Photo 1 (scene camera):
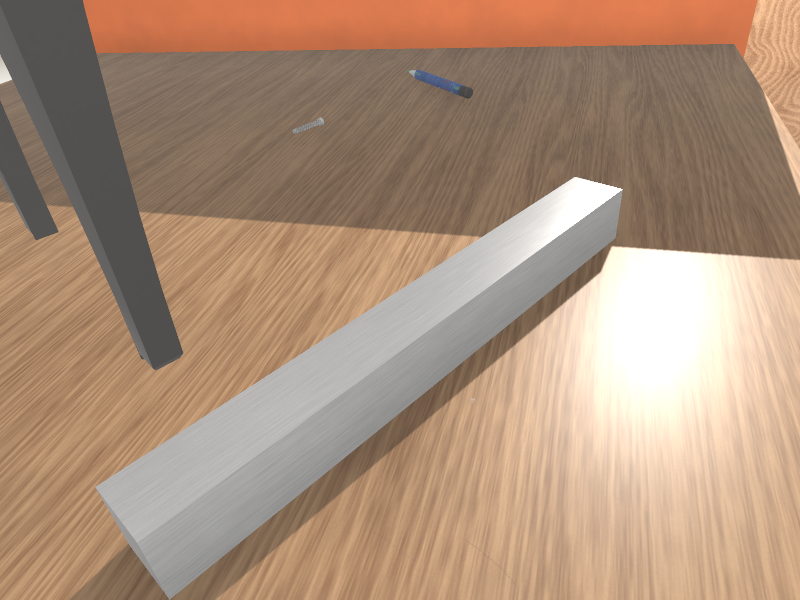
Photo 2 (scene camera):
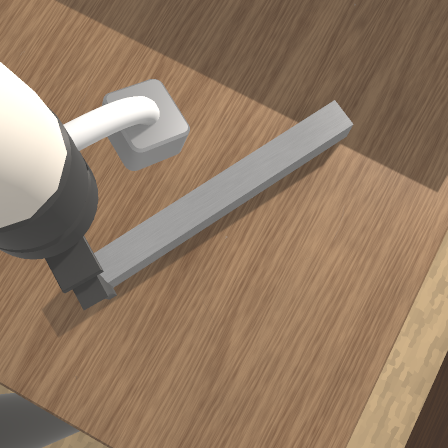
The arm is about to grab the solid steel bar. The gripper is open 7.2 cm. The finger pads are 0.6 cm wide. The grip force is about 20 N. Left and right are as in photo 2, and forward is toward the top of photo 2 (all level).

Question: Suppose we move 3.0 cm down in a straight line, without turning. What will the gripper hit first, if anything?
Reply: Nothing
